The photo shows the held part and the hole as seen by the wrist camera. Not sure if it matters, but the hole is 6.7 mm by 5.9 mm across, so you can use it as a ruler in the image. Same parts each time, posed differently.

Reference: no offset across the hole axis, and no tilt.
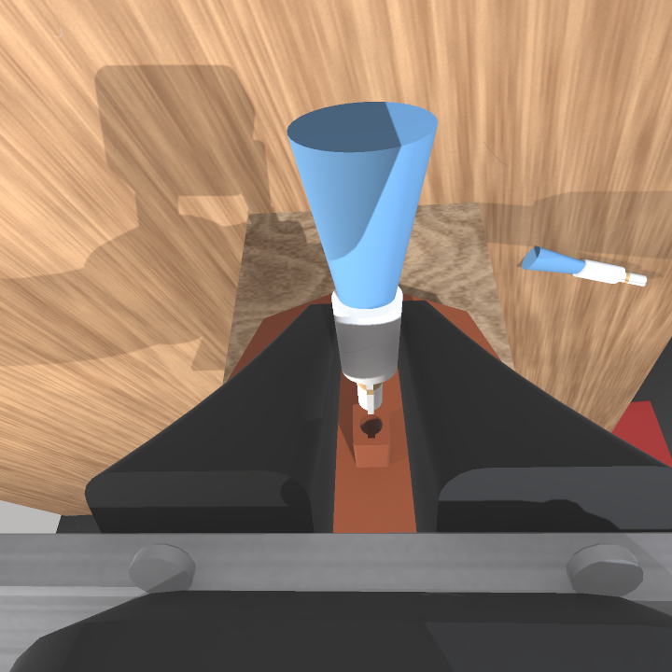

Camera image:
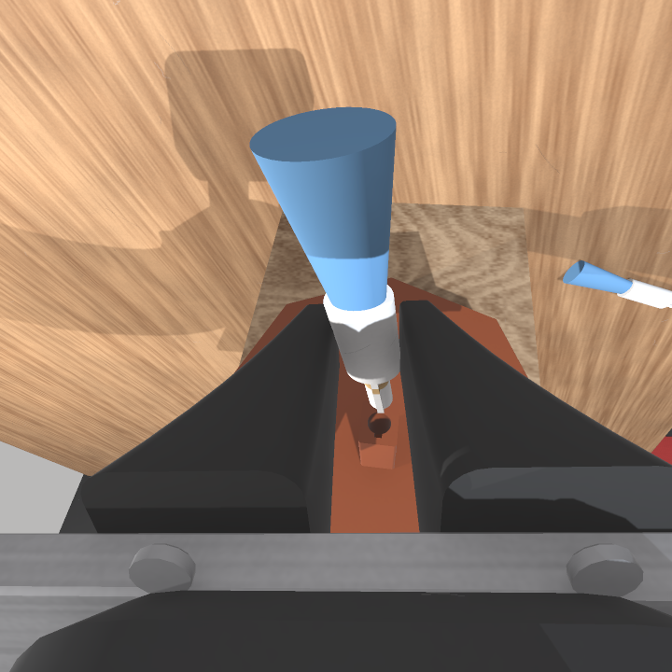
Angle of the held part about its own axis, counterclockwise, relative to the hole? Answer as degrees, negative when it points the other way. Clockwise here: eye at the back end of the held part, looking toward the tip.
5
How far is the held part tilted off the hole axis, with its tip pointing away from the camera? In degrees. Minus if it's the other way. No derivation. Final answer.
1
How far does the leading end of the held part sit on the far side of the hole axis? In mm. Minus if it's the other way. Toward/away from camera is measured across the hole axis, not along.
1.5
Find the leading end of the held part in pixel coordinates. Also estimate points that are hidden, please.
(380, 398)
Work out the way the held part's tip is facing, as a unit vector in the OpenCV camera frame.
[0.17, 0.51, 0.84]
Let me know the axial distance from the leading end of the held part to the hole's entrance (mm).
11.6

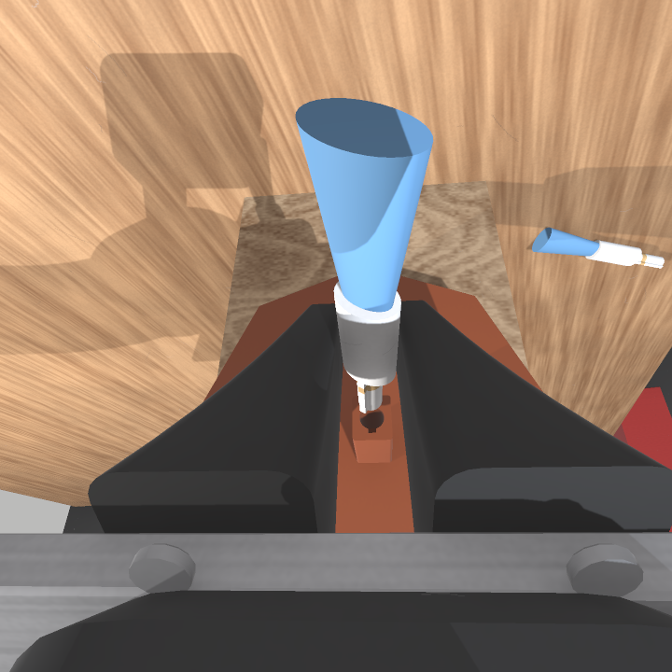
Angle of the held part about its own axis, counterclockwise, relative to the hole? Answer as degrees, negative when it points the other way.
-30
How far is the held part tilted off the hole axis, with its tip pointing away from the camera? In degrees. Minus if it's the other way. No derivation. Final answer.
-1
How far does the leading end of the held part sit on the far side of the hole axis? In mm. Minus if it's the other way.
1.9
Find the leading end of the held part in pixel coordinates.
(370, 399)
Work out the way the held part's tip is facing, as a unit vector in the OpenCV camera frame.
[0.08, 0.52, 0.85]
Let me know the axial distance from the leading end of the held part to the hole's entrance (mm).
6.4

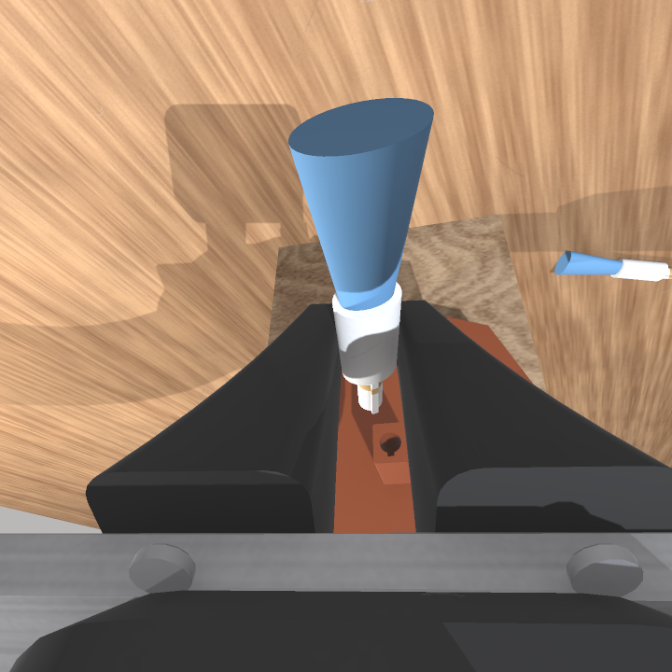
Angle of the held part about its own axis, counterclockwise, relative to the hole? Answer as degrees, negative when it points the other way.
17
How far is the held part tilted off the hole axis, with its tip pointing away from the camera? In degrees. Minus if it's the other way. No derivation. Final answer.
4
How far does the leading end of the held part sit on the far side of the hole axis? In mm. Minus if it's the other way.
1.7
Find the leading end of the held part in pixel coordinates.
(370, 399)
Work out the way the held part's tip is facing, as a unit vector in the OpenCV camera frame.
[0.08, 0.52, 0.85]
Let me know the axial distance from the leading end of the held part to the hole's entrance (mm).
24.3
